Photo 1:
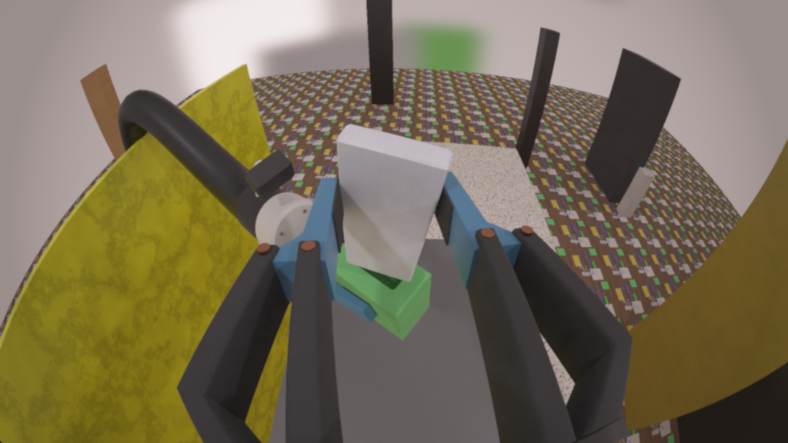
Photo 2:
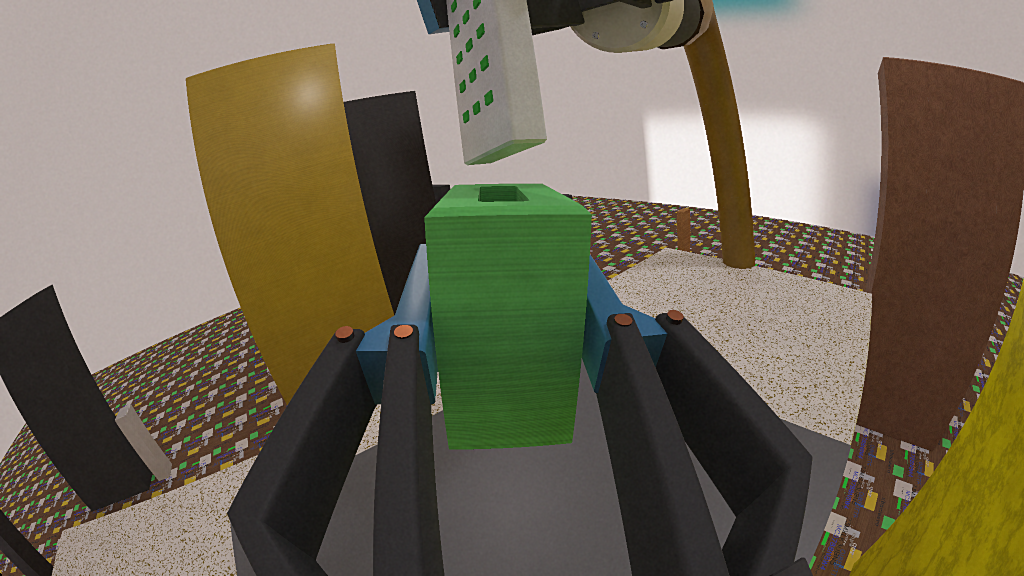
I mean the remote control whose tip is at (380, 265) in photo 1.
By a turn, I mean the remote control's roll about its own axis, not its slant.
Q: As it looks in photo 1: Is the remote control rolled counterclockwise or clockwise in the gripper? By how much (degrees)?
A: 22.2° clockwise
